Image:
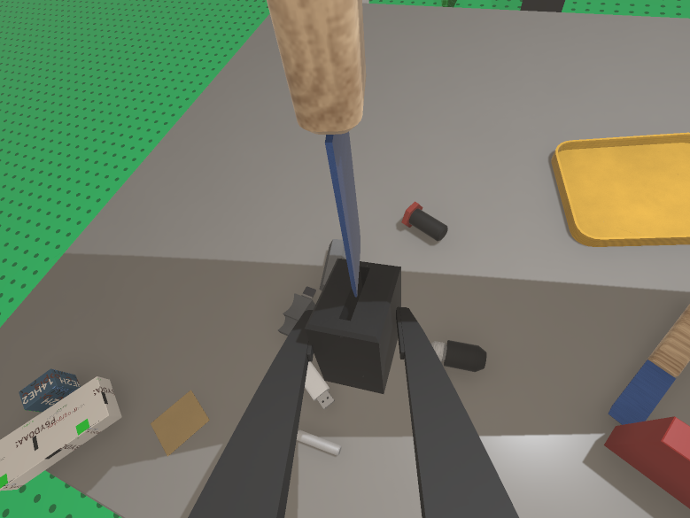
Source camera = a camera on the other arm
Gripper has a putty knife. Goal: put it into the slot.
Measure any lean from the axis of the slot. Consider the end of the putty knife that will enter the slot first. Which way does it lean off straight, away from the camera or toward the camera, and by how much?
Away from the camera, 11°
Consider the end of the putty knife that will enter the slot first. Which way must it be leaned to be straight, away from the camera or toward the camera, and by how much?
Toward the camera, 11°
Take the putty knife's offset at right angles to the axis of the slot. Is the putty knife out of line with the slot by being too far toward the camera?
No
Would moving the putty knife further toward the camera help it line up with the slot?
Yes
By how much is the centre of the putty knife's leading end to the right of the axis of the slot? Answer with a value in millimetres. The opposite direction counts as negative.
2
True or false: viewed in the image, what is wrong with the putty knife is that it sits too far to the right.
True
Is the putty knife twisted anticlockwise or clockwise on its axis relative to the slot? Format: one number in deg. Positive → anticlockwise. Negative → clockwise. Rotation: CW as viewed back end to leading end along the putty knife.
12
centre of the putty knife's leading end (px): (357, 271)
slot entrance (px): (355, 291)
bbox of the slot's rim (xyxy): [338, 266, 370, 320]
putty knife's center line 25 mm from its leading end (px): (351, 226)
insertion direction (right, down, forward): [0.08, 0.65, 0.76]
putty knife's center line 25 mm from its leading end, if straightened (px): (349, 215)
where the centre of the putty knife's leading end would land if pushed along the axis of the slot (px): (359, 280)
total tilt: 11°
